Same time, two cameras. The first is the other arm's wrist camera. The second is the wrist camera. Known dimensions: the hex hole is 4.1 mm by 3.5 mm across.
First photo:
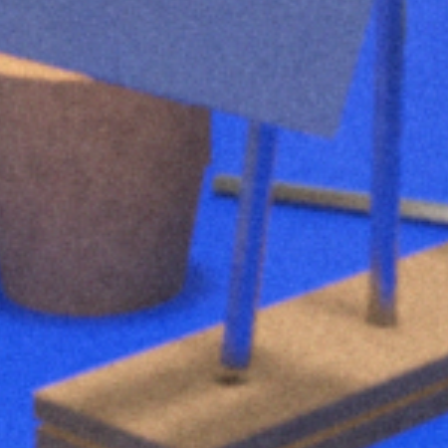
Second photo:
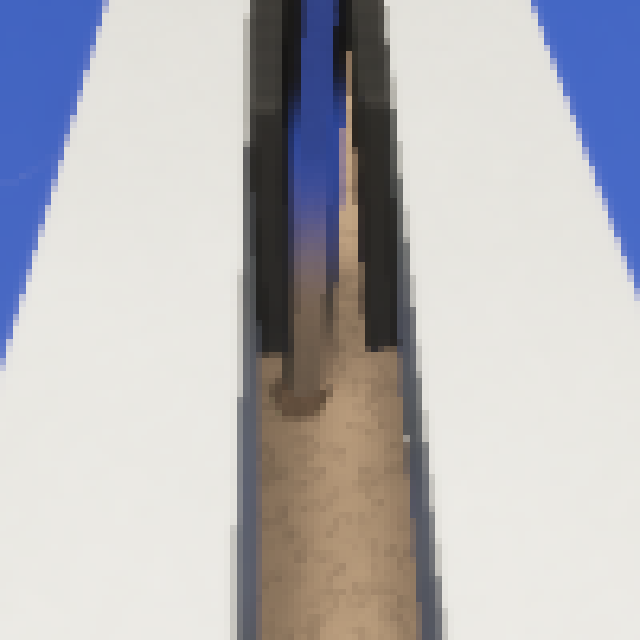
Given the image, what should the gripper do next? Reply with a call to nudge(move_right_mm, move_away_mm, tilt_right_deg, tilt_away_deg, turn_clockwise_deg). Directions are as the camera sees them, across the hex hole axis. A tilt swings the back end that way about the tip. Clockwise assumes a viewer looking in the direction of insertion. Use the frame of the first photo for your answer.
nudge(-0.5, 0.2, -7, -3, 0)
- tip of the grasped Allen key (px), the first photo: (235, 366)
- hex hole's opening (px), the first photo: (230, 379)
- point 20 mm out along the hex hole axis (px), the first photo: (230, 204)
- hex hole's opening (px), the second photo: (300, 390)
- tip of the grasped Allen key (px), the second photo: (306, 375)
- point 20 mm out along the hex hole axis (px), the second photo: (292, 237)
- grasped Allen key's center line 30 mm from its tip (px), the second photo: (315, 76)
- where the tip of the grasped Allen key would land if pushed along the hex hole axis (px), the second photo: (307, 387)
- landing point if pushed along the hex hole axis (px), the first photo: (235, 380)
